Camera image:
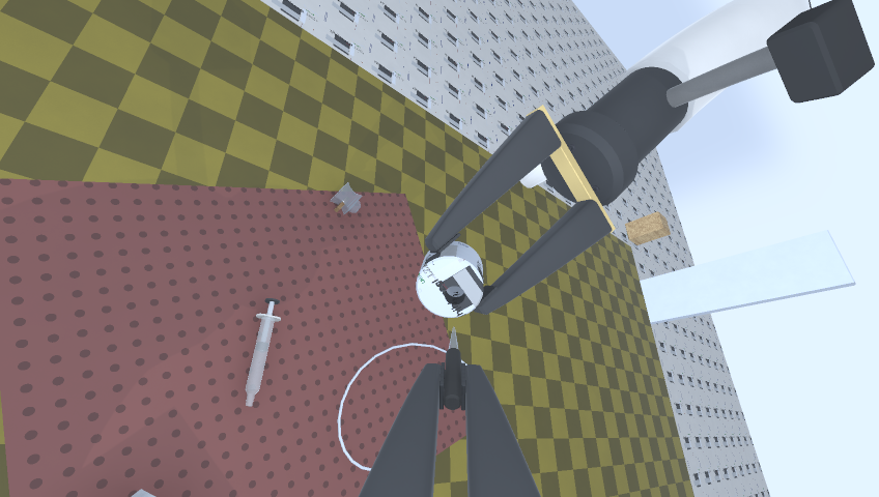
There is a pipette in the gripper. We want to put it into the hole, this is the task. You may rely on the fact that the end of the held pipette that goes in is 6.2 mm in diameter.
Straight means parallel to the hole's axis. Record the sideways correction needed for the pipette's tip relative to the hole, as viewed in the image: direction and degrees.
Right, 2°
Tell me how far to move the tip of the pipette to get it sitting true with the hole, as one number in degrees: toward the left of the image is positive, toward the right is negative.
-2°
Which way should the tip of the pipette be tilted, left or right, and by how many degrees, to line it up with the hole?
Right, 2 degrees
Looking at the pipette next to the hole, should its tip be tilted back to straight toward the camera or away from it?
Its tip should be tilted back toward the camera.
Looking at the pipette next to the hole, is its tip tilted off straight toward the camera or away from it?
Its tip is tilted off away from the camera.
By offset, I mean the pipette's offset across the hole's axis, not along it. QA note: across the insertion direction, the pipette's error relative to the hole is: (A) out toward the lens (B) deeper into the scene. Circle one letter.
B
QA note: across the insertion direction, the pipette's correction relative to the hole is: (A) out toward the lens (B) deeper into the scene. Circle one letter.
A
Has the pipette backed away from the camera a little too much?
Yes
